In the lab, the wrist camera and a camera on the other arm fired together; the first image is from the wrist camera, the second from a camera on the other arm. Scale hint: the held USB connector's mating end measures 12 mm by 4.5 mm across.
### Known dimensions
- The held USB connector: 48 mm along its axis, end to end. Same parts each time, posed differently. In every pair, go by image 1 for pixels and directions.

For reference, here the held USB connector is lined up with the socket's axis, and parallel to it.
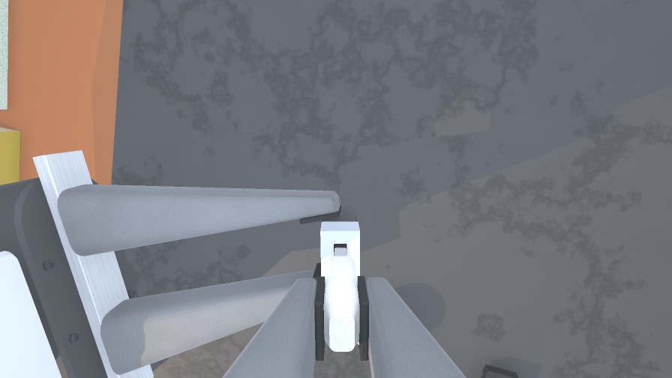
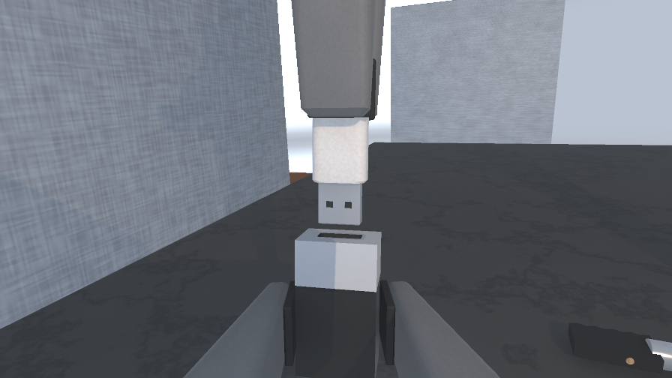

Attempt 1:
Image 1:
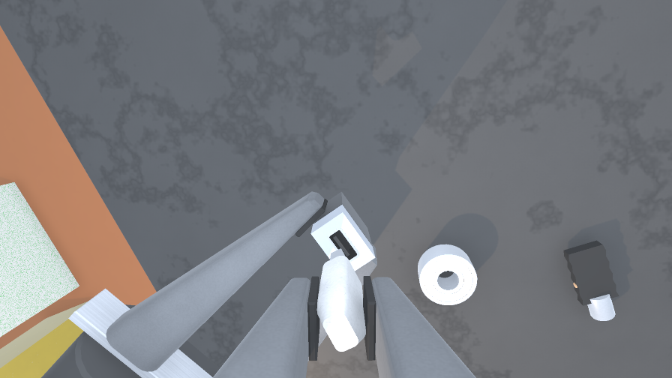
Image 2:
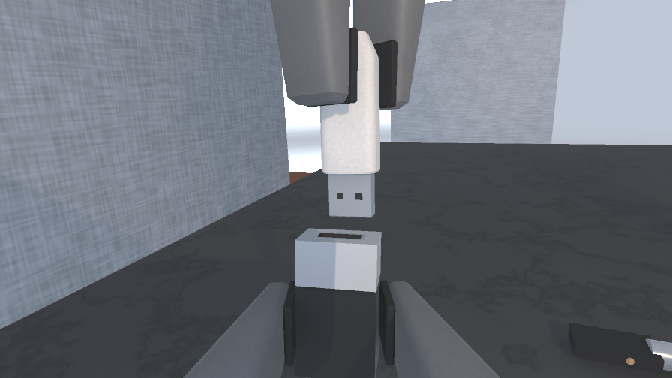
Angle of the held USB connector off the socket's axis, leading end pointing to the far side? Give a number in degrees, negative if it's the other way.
1
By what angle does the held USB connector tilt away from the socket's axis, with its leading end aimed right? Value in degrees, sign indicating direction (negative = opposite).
2
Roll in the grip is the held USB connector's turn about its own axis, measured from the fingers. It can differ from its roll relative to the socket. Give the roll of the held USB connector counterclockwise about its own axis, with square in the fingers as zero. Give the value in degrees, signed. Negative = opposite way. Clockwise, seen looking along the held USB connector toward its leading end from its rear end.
27
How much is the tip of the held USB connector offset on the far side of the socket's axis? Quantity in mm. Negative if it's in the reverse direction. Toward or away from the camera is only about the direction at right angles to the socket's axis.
4.9
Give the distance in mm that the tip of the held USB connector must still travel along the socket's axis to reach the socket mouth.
6.7 mm

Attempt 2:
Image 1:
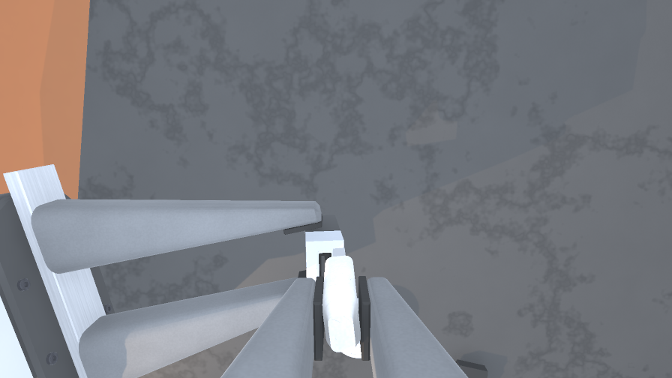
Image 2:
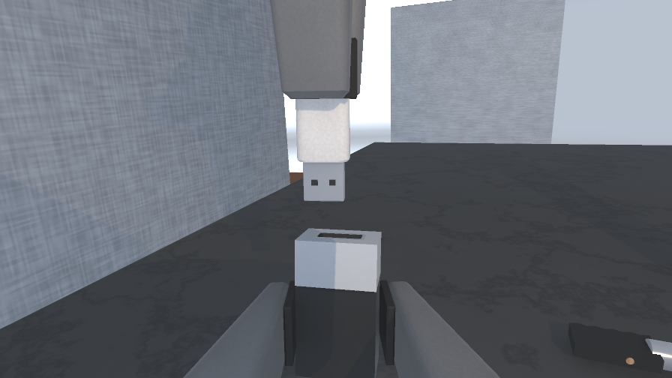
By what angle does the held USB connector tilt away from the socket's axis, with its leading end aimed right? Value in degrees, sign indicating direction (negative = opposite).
5
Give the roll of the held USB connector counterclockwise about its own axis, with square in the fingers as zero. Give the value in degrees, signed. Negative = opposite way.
6
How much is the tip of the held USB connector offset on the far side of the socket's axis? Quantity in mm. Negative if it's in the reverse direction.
-4.6
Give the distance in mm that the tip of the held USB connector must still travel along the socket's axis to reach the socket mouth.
9.7 mm

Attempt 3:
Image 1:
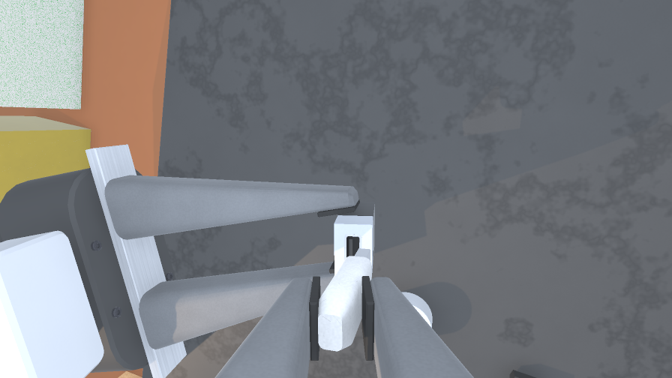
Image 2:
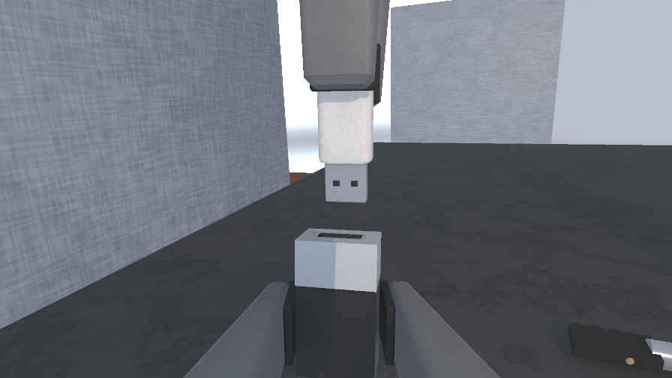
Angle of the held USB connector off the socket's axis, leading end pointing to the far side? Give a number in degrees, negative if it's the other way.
-1
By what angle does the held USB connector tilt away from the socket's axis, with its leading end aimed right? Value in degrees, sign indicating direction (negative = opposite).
7
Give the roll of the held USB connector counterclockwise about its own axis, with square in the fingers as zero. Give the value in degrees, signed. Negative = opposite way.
0
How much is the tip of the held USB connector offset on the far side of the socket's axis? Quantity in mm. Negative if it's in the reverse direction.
0.1
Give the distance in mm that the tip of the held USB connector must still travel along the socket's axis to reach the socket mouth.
9.7 mm
